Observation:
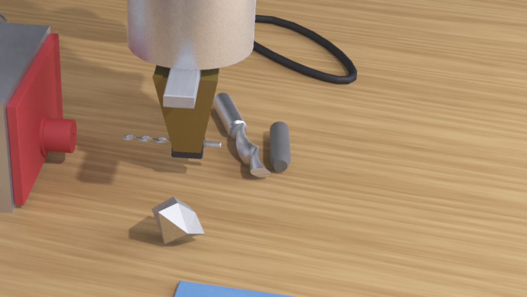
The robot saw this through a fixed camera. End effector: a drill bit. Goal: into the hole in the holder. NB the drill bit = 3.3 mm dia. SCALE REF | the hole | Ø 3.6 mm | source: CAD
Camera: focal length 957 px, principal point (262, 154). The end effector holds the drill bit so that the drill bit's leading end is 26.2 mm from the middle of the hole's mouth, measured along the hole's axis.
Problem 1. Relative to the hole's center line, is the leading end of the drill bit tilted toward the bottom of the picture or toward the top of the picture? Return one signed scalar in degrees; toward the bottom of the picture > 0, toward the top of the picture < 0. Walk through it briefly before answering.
Leading end at (124, 137)
30 mm back along its center line: (182, 142)
If it were straight, that would be at (182, 141)
The difference has a component of 0.9 px toward the bottom of the picture
At about 1.96 px/mm, that's 0.9 / 1.96 = 0.5 mm
Its back end leans asin(0.5 / 30) = 1° that way, so its leading end points toward the top of the picture
So: -1

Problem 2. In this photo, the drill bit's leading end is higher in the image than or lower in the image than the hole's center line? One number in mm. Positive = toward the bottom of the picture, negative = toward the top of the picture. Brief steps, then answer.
Leading end at (124, 137), hole at (73, 136)
Gap along the axis ≈ 26.2 mm
Pushed straight in, it lands at (73, 133)
Its miss has a component of 2.5 px toward the top of the picture
Scale that way ≈ 1.96 px/mm
Offset = 2.5 / 1.96 = 1.3 mm
So: -1.3

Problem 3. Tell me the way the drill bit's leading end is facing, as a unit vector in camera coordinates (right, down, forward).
[-1.00, -0.08, 0.04]

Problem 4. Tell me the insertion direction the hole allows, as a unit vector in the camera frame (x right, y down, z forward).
[-1.00, -0.07, 0.00]
